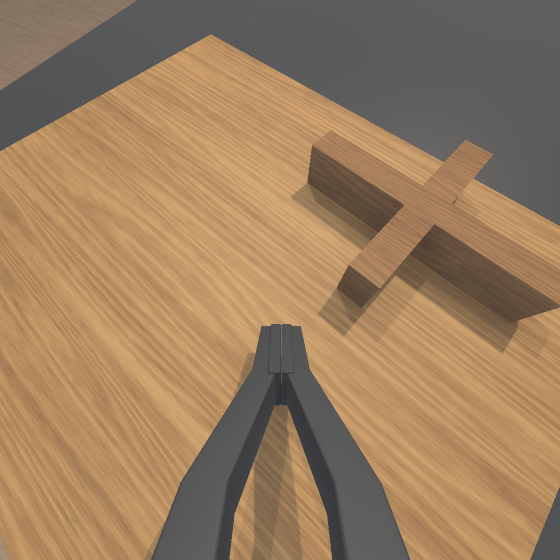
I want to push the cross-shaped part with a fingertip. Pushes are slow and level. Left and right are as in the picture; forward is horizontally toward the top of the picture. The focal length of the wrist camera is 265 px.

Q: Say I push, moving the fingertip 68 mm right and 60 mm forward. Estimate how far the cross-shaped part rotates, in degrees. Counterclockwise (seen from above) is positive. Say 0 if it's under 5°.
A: 0
